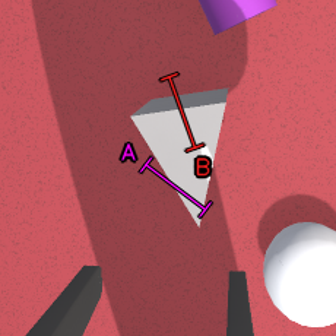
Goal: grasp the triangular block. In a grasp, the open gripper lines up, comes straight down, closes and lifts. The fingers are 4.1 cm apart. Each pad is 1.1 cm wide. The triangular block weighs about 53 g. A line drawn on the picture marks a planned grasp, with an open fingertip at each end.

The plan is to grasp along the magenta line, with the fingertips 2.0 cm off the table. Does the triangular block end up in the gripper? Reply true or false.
true
